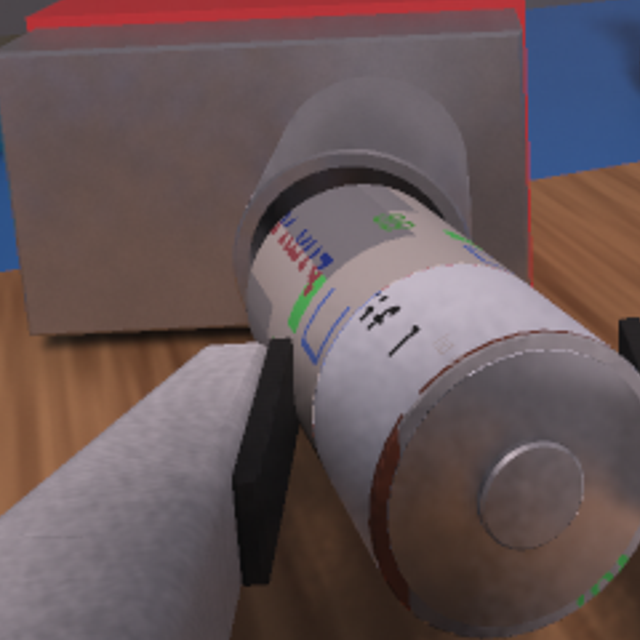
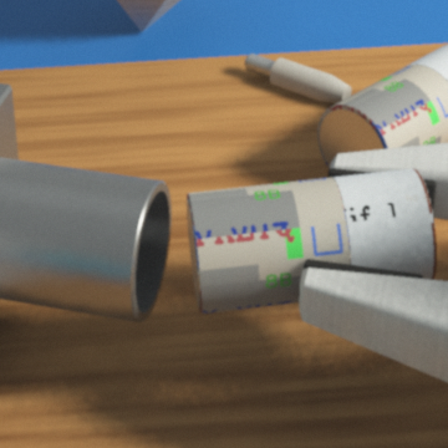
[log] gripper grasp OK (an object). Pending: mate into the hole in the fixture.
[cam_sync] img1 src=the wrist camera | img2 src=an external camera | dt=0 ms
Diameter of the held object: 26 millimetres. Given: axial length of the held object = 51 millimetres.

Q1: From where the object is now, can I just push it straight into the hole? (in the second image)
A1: No. Tilt the object's tail end 15.2 degrees toward the bottom of the picture and 14.7 degrees nearer to the camera, pivoting on its leading end. Move the object 1 mm toward the bottom of the picture. Then guide it straight in.
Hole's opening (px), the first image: (353, 265)
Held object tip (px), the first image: (353, 288)
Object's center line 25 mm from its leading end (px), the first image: (423, 368)
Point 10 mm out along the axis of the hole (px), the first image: (346, 298)
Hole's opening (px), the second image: (153, 251)
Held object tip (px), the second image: (192, 253)
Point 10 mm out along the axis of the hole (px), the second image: (198, 258)
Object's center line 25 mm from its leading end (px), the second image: (307, 240)
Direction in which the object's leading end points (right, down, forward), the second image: [-0.99, 0.11, -0.06]
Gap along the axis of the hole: 9 mm
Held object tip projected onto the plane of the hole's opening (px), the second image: (154, 247)
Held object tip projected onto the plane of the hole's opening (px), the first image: (359, 260)

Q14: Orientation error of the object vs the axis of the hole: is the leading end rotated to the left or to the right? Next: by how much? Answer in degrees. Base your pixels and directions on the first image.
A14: 19.4 degrees left
